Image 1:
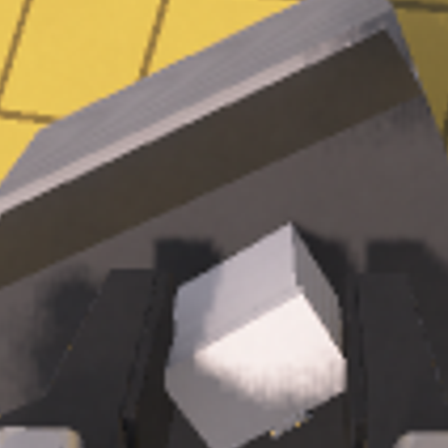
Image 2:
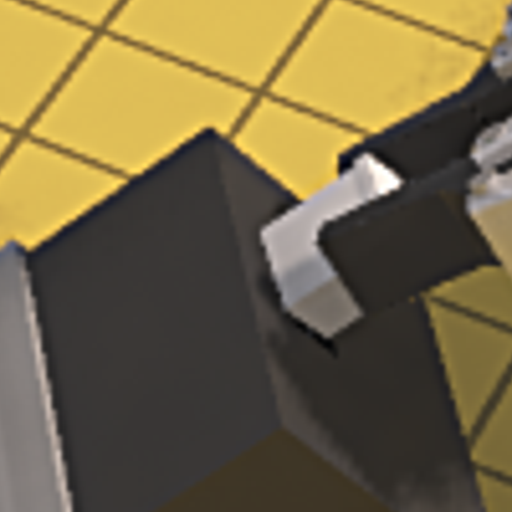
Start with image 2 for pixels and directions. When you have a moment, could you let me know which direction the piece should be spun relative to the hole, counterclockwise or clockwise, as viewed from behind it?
Clockwise
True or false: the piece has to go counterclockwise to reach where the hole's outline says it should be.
False.
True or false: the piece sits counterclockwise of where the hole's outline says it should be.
True.
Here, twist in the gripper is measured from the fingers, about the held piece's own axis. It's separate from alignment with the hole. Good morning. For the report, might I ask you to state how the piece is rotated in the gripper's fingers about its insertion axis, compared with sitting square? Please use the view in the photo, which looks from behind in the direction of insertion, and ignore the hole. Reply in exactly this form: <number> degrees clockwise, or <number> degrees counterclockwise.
31 degrees counterclockwise
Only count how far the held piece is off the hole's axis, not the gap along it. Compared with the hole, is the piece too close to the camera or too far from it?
Too close
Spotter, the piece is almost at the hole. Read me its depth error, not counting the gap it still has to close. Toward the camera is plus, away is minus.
+1.3 mm
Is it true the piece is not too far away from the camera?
Yes
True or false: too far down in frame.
False
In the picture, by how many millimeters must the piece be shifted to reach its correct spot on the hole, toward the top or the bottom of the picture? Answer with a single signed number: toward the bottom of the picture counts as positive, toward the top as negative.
+3.1 mm
